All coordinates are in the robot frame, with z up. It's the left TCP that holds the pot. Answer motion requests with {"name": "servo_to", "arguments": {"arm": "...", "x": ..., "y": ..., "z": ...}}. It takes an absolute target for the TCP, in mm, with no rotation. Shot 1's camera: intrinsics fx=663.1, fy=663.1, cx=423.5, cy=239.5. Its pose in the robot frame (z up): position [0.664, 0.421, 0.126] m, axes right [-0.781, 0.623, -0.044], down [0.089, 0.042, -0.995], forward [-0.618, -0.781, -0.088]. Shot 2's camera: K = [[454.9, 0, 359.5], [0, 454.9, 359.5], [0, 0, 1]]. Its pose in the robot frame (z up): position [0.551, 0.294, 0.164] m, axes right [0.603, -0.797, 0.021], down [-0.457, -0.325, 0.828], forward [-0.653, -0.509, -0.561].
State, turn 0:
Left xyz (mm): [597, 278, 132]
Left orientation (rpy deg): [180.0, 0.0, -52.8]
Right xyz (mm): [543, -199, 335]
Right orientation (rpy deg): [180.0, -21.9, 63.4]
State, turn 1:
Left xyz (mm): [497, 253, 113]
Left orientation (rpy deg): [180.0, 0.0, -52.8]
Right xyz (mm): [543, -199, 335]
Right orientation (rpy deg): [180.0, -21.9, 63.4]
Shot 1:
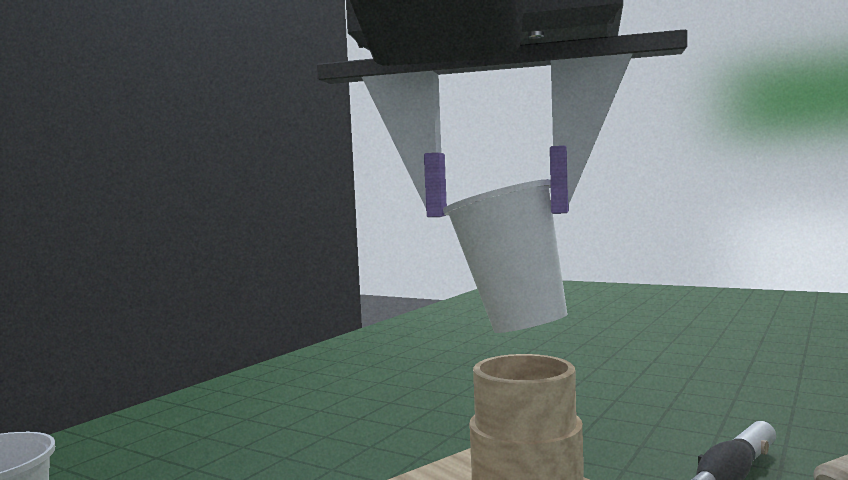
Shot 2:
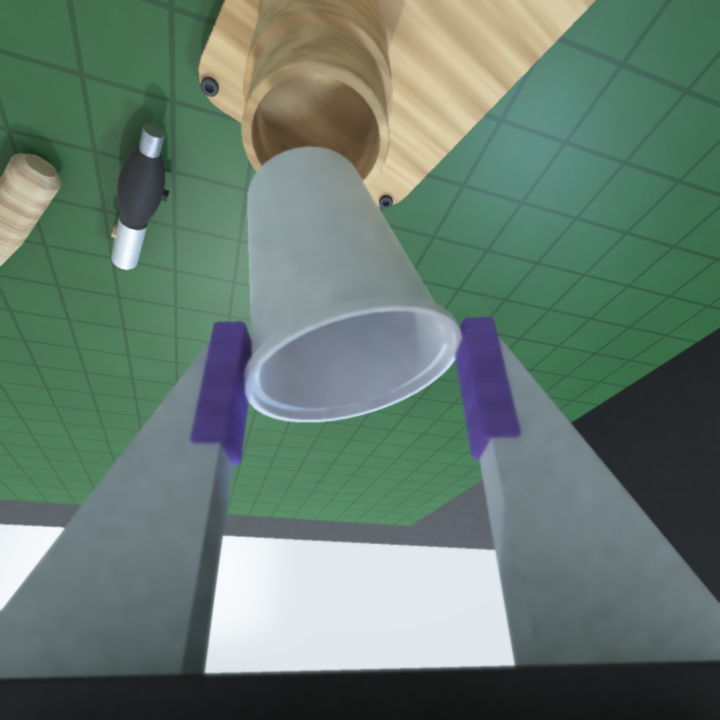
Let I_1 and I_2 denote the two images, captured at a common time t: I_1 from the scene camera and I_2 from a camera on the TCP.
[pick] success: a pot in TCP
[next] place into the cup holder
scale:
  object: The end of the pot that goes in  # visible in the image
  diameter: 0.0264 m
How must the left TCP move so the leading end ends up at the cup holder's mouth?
{"name": "servo_to", "arguments": {"arm": "left", "x": 502, "y": 254, "z": 98}}

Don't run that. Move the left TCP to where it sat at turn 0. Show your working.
Now at [497, 253, 113]
Move by [100, 25, 19]
x: 497 + 100 = 597
y: 253 + 25 = 278
z: 113 + 19 = 132
Answer: {"name": "servo_to", "arguments": {"arm": "left", "x": 597, "y": 278, "z": 132}}
